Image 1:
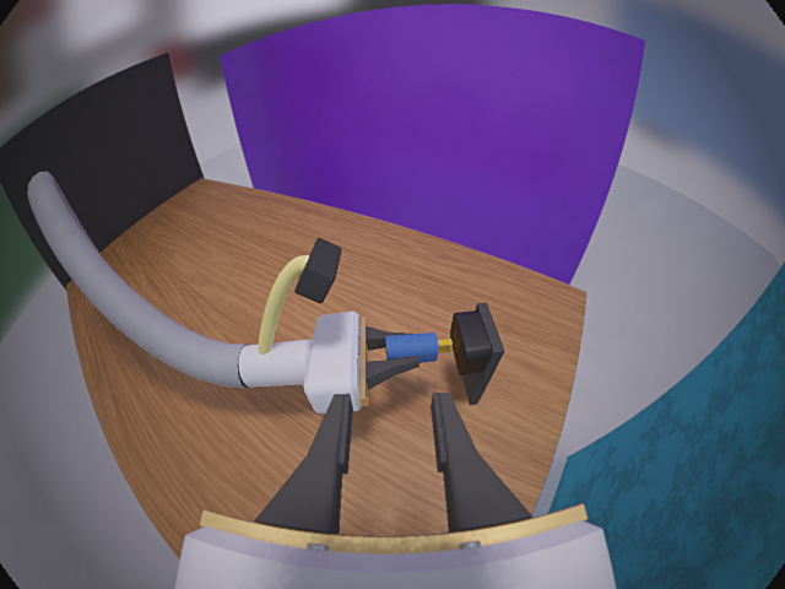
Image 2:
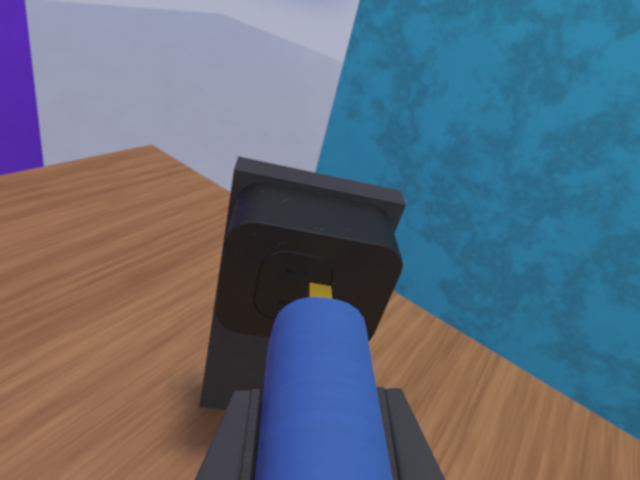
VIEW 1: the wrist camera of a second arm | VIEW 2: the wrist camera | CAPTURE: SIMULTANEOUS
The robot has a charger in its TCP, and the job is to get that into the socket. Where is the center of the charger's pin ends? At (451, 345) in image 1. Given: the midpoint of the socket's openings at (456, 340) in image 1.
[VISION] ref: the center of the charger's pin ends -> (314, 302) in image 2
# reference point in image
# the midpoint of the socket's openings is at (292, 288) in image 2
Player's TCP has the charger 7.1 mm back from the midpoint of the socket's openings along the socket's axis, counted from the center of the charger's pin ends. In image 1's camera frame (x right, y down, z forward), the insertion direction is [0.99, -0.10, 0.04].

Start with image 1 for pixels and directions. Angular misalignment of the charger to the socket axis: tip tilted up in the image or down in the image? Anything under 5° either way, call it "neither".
neither

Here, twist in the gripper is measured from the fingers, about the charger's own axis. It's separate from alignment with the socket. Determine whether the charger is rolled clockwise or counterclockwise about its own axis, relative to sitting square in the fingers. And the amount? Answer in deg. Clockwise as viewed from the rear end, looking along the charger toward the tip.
14° clockwise

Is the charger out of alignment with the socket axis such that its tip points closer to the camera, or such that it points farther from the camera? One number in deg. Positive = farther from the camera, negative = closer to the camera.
+2

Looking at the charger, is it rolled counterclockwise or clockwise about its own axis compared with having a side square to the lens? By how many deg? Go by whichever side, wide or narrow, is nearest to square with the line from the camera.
Hard to tell from this view: somewhere between 17° counterclockwise and 57° counterclockwise. A closer look or another angle would help.

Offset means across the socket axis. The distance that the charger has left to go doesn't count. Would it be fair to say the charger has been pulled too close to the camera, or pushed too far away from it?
pulled

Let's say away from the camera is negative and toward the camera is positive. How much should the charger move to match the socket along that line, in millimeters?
-5.2 mm
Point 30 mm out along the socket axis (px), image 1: (426, 344)
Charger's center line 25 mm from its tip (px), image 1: (425, 347)
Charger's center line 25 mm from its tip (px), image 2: (316, 367)
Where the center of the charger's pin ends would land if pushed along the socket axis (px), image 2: (314, 286)
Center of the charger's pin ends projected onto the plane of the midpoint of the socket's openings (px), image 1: (458, 344)

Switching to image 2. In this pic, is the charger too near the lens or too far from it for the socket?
Too near

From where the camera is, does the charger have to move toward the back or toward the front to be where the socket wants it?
back
